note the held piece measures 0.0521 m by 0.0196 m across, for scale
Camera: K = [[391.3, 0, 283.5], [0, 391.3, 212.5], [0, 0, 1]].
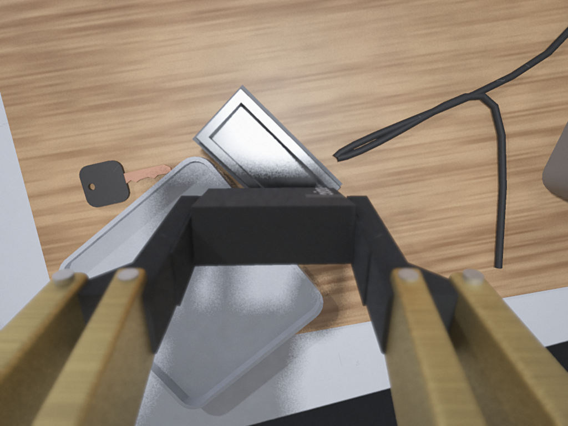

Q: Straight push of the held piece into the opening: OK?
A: Not yet. Tilt the held piece's tail end 3 degrees toward the top of the picture, pivoting on its leading end. Roll it 44 degrees clockwise, as seen from its tail end. Shift the held piece 0.6 mm to the left and 19.9 mm toward the top of the picture. Then push it straight in.
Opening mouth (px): (269, 162)
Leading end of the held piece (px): (271, 210)
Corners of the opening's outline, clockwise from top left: (241, 101), (329, 187), (296, 220), (208, 137)
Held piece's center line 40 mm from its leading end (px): (274, 235)
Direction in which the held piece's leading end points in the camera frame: [-0.05, -0.20, 0.98]
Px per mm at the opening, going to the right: 2.3
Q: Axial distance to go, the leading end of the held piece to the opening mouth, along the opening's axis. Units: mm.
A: Unclear from nearly end-on: probably 0 to 18 mm. A side view would settle it.
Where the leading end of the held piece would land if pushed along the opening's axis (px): (271, 208)
